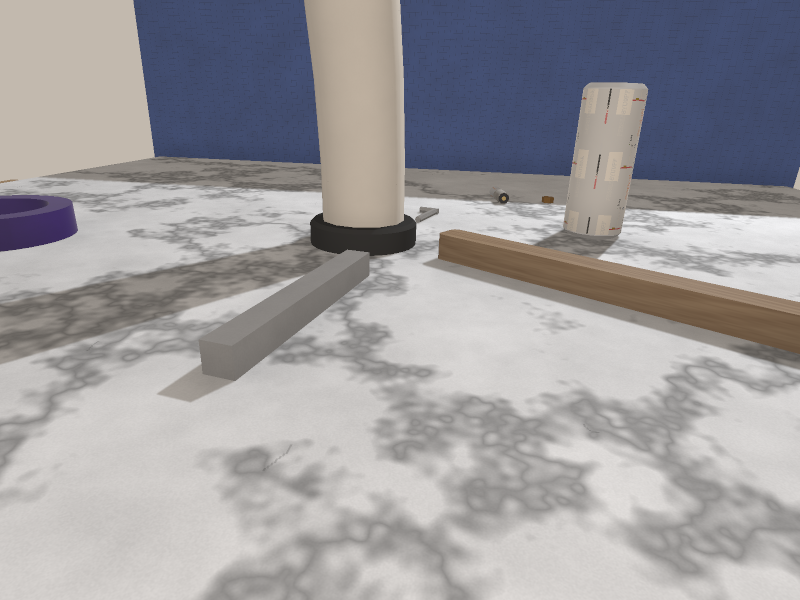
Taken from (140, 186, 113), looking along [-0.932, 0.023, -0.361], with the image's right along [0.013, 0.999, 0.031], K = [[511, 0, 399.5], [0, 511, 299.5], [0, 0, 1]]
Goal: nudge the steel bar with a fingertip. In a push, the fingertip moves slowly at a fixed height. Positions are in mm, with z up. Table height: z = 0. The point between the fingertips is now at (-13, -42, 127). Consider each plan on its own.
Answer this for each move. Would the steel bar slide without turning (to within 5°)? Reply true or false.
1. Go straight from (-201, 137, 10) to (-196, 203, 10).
false
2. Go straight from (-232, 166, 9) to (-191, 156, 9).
true
